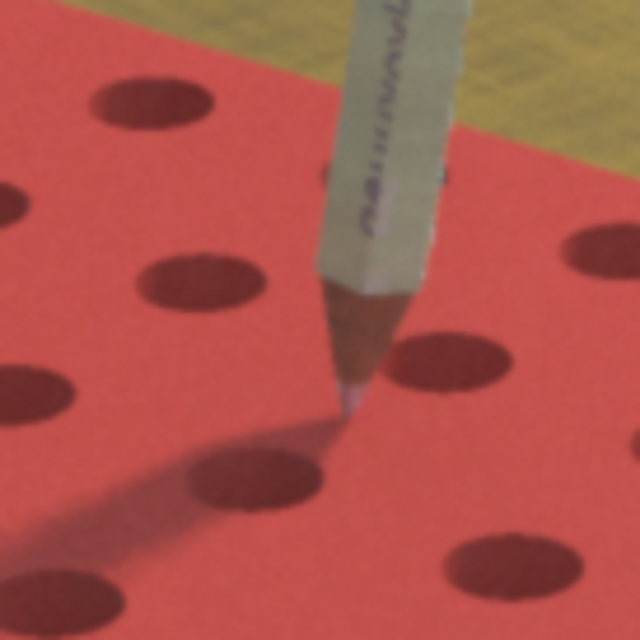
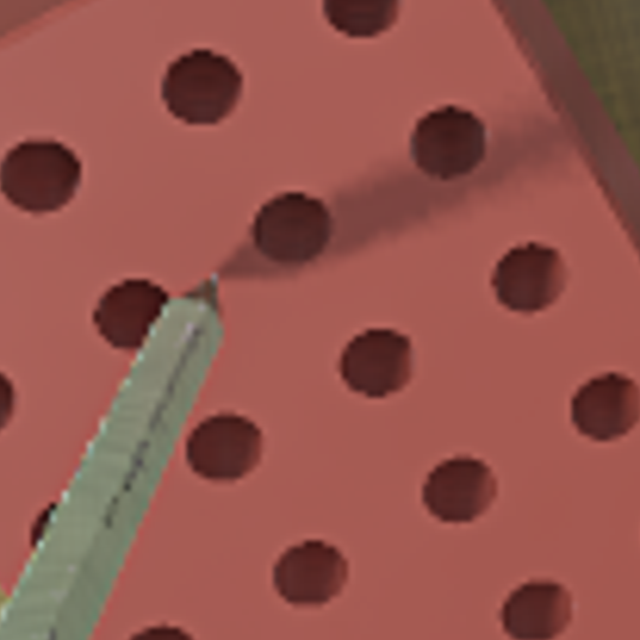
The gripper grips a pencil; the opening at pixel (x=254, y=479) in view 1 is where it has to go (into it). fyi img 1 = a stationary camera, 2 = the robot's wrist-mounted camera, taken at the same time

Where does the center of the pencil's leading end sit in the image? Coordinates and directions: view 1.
[347, 414]

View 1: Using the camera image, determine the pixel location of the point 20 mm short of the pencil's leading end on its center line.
[380, 207]

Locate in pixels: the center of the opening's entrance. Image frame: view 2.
[292, 228]

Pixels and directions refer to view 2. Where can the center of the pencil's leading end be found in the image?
[213, 277]

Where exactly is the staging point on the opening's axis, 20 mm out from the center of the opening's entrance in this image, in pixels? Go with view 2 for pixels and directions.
[285, 307]

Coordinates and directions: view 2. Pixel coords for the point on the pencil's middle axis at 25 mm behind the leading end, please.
[167, 374]

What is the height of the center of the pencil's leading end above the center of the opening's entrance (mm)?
0.2

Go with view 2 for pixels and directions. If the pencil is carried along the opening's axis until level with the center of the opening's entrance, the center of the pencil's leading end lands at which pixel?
[214, 276]

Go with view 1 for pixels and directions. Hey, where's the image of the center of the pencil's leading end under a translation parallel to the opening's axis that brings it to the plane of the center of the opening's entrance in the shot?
[347, 416]

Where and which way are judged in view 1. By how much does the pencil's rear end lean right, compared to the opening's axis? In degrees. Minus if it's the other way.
+9.5

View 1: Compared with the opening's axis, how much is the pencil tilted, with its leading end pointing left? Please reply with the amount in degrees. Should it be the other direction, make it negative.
+9.5

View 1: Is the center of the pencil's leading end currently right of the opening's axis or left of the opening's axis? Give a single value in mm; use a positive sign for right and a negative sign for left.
+8.1

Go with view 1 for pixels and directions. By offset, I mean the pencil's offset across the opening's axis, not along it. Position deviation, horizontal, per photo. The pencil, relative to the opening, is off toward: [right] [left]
Right

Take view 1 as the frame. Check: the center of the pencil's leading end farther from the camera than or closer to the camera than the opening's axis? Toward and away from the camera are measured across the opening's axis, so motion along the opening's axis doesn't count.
farther

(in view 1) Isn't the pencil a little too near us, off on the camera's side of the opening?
No
